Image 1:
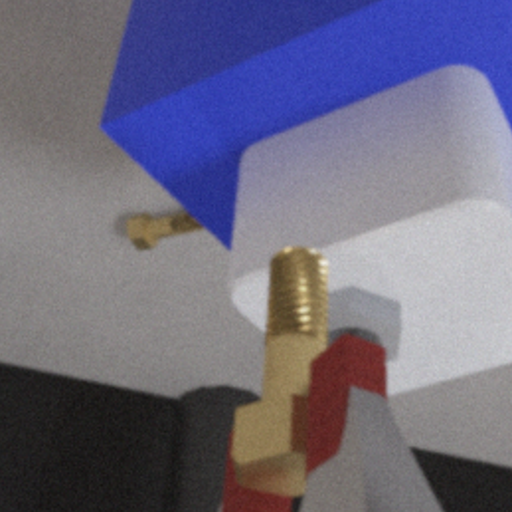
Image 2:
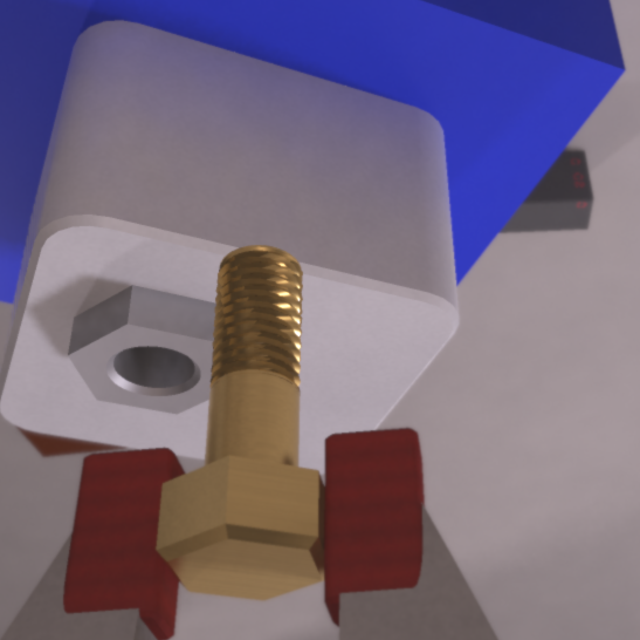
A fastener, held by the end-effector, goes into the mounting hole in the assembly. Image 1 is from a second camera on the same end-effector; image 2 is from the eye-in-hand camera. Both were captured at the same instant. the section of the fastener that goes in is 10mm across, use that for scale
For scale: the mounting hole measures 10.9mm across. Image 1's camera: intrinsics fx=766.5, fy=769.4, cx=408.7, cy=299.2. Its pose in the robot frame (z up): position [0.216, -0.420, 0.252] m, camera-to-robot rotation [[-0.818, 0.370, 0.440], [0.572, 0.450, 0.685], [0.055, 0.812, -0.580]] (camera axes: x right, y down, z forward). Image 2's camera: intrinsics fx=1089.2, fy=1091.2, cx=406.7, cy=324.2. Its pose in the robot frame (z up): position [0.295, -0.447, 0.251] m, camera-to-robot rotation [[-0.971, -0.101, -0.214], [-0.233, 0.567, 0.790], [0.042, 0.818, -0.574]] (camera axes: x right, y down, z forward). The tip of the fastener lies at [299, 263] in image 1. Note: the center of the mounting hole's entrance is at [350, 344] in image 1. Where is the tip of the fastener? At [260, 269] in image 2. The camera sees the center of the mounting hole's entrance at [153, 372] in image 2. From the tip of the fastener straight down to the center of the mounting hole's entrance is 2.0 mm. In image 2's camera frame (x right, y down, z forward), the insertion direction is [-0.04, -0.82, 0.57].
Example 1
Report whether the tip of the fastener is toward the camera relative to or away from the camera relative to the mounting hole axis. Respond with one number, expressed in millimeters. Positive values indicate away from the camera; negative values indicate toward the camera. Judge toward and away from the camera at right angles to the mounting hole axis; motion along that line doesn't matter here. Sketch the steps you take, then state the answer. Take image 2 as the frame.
Image 2: tip at [260, 269], mounting hole at [153, 372]
Image 1: tip at [299, 263], mounting hole at [350, 344]
Let g be the gap along the axis, d the offset away from image 2's camera, and s the offset to the right in image 2
s ≈ 12.1 mm
In image 2 it looks -13.1 mm out along the axis: 0.85 g + 0.53 d - 0.03 s = -13.1
In image 1 it looks -8.3 mm across the axis (right is positive): 0.65 d + 0.76 s = -8.3
Solving: g = 1.8 mm, d = -26.9 mm
Answer: -26.9
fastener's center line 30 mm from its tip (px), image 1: [293, 427]
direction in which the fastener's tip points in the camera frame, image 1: [-0.06, -0.81, 0.58]
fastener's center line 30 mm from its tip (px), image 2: [250, 503]
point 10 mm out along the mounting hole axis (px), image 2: [146, 436]
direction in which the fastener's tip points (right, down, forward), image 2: [-0.04, -0.82, 0.57]
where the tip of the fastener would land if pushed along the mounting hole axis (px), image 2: [261, 256]
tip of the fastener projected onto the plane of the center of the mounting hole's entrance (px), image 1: [299, 254]

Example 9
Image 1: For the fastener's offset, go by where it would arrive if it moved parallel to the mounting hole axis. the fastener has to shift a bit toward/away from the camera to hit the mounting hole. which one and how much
away, 28.2 mm
